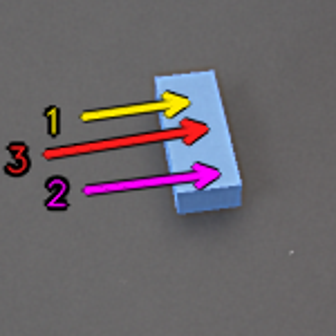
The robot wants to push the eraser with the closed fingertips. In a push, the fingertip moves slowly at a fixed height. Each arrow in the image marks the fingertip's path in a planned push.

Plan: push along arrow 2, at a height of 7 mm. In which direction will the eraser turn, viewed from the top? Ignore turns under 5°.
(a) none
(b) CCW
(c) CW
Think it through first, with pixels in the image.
The push goes from (87, 190) to (215, 173).
In the image, it goes mostly right.
The center of mass is at (196, 139).
The push's line passes below the center of mass.
Pushing right, below the center of mass, turns it counterclockwise.
Answer: b
